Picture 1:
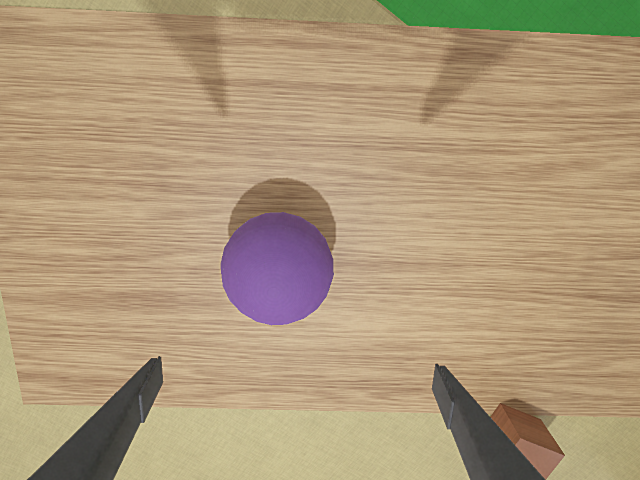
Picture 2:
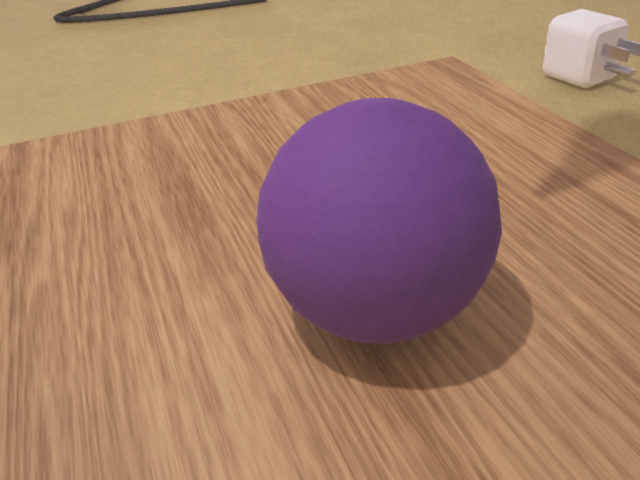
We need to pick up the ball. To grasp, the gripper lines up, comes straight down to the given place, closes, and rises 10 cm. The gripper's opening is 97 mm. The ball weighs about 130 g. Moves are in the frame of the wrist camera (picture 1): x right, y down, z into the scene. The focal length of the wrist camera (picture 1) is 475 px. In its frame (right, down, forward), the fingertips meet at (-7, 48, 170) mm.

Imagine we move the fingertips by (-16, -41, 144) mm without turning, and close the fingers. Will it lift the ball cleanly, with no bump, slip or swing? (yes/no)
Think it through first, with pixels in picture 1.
Open fingertips: (210, 247) and (357, 252)
Their height above the table: 33 mm
Way in: clear.
The fingers overlap it by 40 mm from their tips.
Width at the pads: 72 mm
Once gripped, the pads press on it about 10° from head-on.
Weight: about 130 g
Center of mass: (277, 268), 12 mm horizontally from the middle of where it's gripped
The pads can hold that.
Answer: yes

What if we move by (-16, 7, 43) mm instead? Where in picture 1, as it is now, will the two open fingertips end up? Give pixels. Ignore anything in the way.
(157, 359) and (374, 365)

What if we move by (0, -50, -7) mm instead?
(155, 227) and (438, 237)

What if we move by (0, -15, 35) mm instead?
(189, 311) and (414, 318)

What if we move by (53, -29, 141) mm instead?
(314, 266) and (461, 270)
